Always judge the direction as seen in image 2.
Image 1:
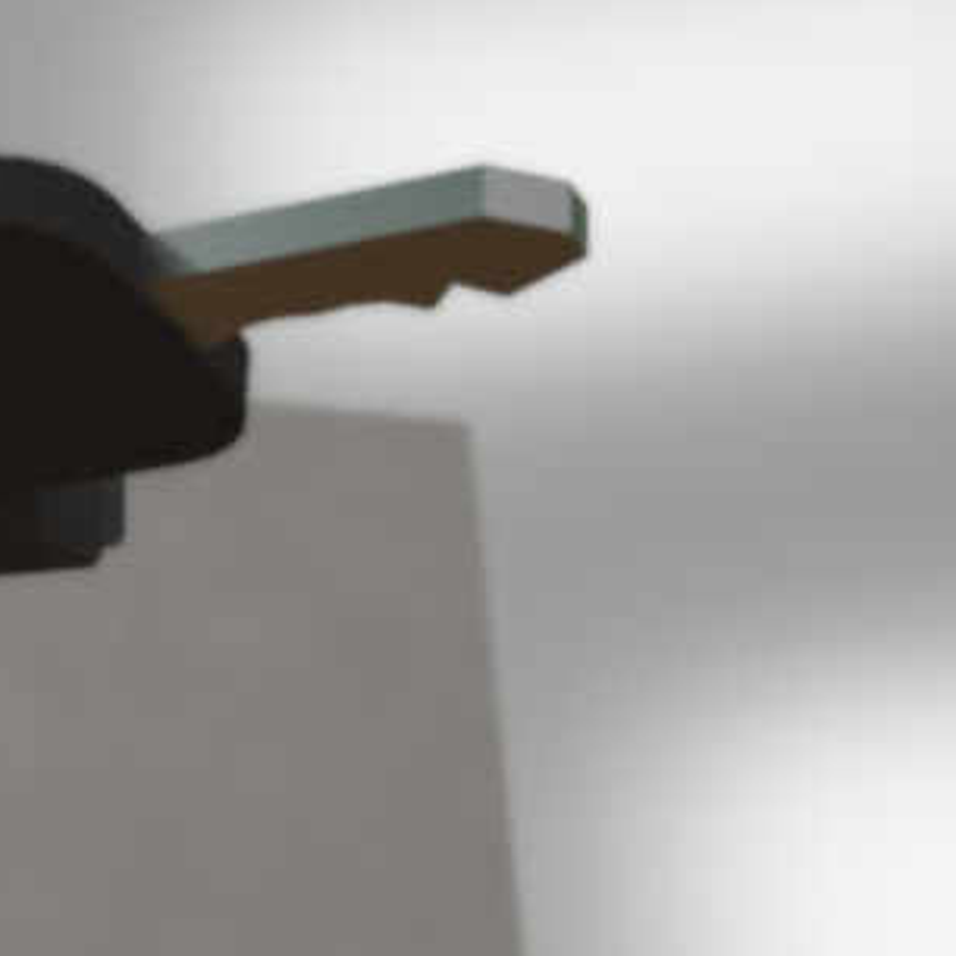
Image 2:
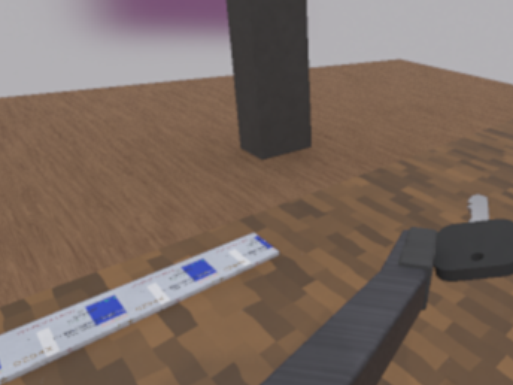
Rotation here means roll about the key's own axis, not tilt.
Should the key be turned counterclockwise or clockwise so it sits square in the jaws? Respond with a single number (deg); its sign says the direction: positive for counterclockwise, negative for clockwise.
-16
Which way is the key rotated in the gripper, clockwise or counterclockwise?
Counterclockwise
